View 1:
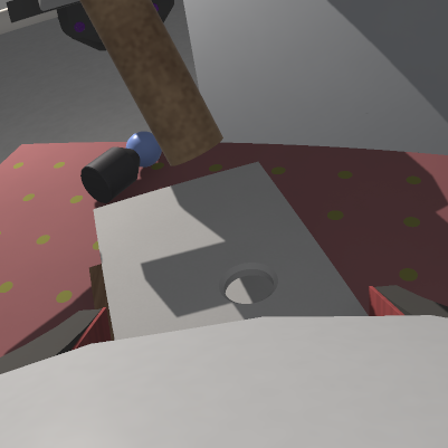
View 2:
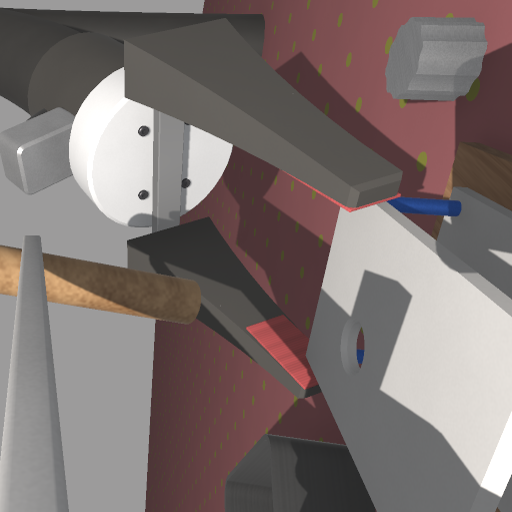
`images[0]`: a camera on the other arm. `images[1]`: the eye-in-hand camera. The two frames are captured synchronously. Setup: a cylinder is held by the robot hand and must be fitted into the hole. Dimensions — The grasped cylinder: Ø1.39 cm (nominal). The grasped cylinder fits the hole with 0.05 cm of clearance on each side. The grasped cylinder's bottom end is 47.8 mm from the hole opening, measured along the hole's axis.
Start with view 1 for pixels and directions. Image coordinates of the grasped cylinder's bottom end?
(196, 151)
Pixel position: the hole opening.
(248, 282)
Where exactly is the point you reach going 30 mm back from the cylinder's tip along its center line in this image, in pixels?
(135, 36)
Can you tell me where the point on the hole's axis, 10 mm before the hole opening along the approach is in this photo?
(244, 256)
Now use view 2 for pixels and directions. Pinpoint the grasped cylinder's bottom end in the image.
(188, 302)
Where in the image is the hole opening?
(351, 346)
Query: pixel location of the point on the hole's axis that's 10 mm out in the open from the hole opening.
(315, 342)
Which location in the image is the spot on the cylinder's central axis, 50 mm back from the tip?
(36, 275)
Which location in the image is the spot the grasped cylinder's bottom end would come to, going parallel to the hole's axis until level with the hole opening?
(354, 318)
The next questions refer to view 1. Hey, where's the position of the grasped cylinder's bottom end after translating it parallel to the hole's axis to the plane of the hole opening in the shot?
(226, 297)
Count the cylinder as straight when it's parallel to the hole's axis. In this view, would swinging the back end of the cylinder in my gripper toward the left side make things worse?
Yes
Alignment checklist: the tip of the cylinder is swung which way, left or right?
right
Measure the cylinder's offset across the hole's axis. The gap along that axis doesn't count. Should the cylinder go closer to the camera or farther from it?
Farther
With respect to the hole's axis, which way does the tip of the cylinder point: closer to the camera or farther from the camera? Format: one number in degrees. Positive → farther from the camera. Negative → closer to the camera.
-17
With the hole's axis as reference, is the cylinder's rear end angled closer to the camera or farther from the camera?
farther
